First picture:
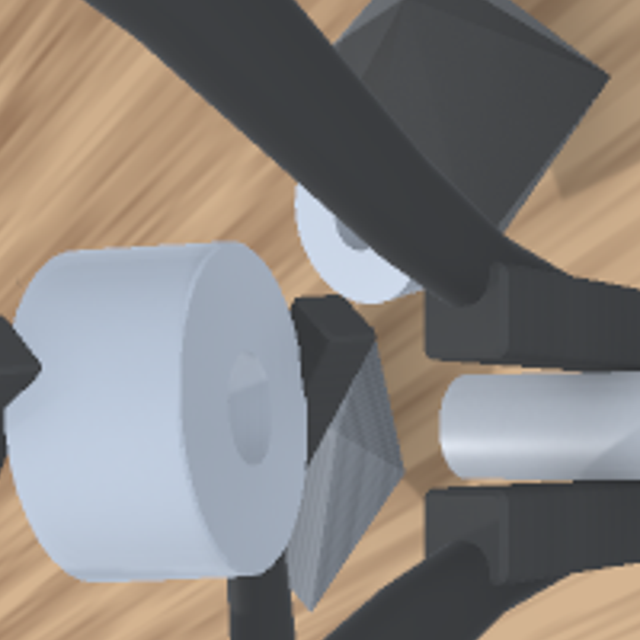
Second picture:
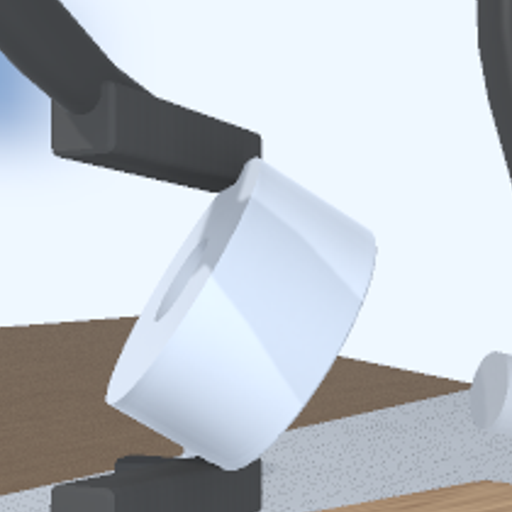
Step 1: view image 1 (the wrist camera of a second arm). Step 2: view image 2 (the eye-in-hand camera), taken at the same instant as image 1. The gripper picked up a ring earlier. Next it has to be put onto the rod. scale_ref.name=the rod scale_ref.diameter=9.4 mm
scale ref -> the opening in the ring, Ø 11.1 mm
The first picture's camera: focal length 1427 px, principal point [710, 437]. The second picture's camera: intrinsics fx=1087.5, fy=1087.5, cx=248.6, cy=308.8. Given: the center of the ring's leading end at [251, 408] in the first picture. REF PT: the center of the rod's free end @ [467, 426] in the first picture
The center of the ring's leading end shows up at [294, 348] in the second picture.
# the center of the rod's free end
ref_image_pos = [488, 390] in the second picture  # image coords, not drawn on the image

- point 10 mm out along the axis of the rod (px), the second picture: [411, 373]
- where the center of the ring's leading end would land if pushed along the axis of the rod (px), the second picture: [481, 388]
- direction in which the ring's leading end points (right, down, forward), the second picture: [0.83, 0.51, 0.21]
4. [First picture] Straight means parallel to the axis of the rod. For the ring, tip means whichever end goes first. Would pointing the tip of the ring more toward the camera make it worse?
No
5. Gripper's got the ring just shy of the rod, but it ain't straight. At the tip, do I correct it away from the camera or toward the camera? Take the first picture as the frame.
Toward
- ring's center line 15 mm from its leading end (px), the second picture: [184, 281]
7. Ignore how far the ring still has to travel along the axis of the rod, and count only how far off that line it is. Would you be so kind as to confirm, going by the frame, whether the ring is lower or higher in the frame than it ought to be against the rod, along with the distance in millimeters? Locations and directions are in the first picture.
Higher, 1.8 mm
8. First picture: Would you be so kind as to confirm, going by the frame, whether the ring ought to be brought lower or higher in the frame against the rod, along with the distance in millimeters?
Lower, 1.8 mm
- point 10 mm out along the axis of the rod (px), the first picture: [374, 426]
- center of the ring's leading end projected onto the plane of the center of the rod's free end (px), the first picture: [465, 406]
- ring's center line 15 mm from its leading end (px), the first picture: [100, 416]
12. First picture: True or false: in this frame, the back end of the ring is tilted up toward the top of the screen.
False
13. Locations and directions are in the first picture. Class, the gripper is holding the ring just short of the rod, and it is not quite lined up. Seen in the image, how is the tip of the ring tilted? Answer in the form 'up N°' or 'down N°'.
up 3°
